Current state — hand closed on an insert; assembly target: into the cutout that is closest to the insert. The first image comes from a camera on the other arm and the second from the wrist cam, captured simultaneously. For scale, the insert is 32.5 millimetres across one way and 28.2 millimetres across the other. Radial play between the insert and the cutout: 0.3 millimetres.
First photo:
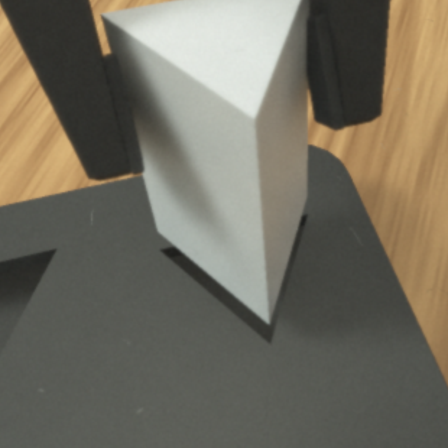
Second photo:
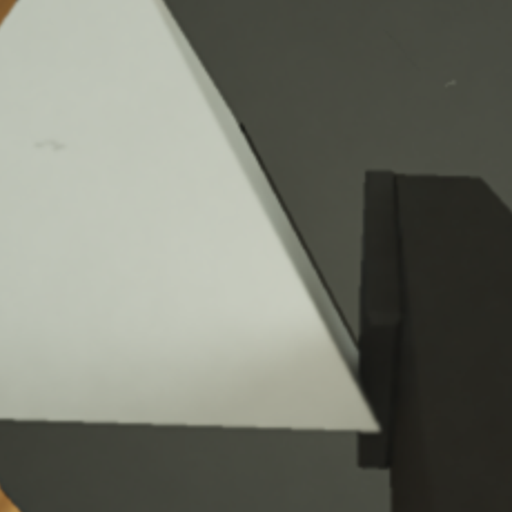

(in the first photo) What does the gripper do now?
It's lined up and straight, so push it straight in.
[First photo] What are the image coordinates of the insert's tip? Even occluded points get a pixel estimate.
(244, 247)
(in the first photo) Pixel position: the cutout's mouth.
(245, 266)
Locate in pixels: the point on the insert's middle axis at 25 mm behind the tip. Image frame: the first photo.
(236, 165)
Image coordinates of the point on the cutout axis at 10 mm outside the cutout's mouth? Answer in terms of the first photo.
(242, 238)
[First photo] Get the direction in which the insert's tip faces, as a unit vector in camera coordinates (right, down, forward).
[0.00, 0.60, 0.80]
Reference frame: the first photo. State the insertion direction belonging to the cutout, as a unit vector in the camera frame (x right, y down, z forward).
[0.00, 0.60, 0.80]
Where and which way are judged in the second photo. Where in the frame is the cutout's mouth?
(234, 274)
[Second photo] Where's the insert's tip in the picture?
(225, 272)
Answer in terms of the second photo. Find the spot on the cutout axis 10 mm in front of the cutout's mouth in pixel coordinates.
(222, 272)
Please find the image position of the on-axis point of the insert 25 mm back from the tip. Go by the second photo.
(182, 262)
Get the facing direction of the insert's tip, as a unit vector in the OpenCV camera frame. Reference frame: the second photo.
[-0.01, 0.10, 1.00]
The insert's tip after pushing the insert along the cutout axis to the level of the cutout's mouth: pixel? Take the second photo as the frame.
(233, 274)
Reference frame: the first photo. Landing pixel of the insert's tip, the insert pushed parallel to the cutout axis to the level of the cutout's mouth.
(246, 266)
